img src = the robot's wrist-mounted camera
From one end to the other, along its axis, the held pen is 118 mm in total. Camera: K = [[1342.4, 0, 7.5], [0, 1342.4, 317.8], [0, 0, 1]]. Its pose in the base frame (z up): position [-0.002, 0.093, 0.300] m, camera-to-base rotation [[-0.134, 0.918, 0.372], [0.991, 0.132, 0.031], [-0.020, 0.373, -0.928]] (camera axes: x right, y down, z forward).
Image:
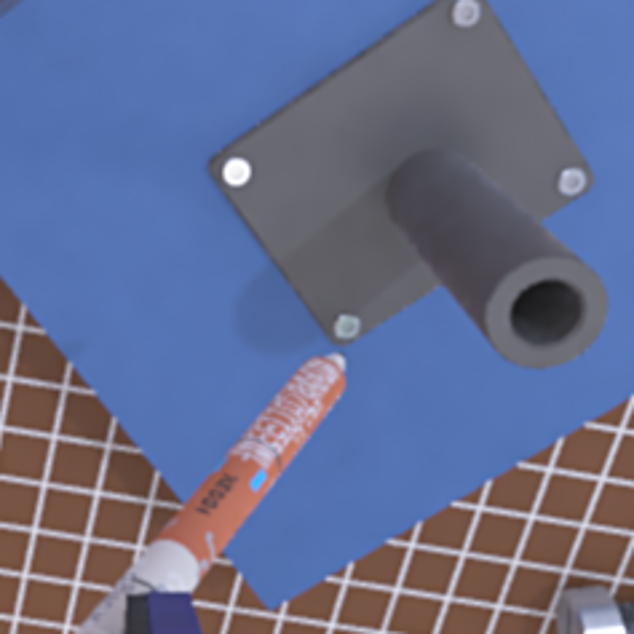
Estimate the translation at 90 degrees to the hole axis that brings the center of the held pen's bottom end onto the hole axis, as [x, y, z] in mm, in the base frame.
[-8.4, 38.3, 0.0]

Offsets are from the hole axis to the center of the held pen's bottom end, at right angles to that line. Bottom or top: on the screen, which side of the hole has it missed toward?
bottom

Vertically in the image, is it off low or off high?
Low

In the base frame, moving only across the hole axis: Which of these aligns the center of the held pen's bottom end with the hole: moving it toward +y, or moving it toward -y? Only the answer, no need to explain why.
+y

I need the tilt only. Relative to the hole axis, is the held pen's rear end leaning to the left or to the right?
Left

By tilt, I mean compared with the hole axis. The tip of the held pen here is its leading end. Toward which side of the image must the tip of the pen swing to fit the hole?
Left

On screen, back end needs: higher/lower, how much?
Higher, 3°

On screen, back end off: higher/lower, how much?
Lower, 3°

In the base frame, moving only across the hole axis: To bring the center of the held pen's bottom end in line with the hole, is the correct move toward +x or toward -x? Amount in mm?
8.4 mm -x

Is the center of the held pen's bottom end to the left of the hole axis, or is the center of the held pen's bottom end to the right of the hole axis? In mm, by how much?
39.1 mm left

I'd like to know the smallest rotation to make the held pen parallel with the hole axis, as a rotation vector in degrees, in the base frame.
[-29, -7, 0]
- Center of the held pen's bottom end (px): [341, 354]
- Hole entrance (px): [546, 314]
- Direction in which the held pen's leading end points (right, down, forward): [0.51, -0.37, 0.77]
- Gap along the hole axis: 11.7 mm
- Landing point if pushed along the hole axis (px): [328, 328]
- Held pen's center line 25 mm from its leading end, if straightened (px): [375, 417]
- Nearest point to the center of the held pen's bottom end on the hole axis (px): [570, 339]
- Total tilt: 30°
